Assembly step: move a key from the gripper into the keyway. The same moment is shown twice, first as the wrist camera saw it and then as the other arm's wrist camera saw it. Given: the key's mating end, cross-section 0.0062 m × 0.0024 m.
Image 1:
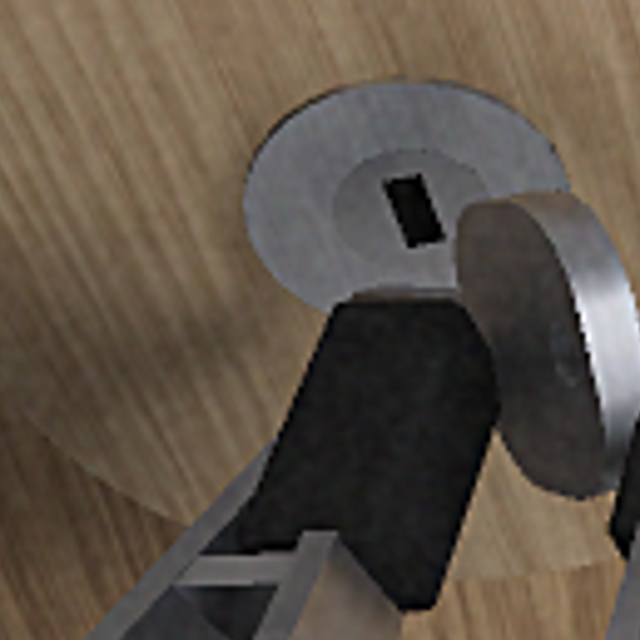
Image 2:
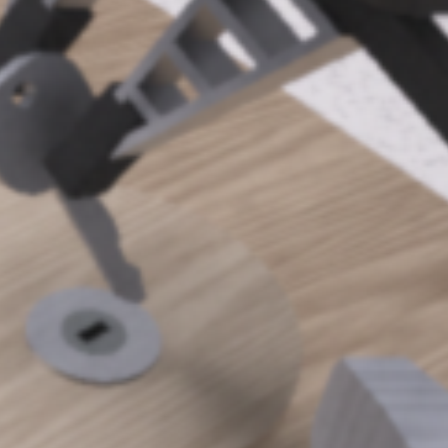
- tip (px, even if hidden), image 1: (366, 323)
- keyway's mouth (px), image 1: (414, 211)
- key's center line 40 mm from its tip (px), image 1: (557, 344)
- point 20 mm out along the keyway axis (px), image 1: (410, 333)
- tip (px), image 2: (138, 299)
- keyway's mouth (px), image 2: (93, 332)
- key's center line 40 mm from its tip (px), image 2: (34, 120)
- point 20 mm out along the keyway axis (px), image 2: (110, 246)
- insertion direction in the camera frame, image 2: [-0.06, 0.74, 0.67]
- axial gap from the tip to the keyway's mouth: 9.2 mm
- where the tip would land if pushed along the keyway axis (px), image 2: (130, 337)
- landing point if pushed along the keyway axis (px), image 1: (370, 268)

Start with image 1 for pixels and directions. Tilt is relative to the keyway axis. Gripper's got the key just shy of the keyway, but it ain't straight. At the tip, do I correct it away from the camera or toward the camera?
Toward

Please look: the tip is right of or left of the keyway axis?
left

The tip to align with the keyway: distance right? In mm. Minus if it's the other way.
3.1

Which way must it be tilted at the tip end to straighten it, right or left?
right

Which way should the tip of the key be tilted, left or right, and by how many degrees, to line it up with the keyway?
Right, 16.6 degrees

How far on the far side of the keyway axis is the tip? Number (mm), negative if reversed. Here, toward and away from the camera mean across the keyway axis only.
5.9

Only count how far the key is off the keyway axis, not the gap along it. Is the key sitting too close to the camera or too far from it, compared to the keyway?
Too far

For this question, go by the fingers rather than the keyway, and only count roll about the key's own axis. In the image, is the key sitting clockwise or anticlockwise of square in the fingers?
anticlockwise

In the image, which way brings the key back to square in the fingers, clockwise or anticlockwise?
clockwise

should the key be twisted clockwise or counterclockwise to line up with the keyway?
counterclockwise

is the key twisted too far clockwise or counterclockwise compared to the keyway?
clockwise
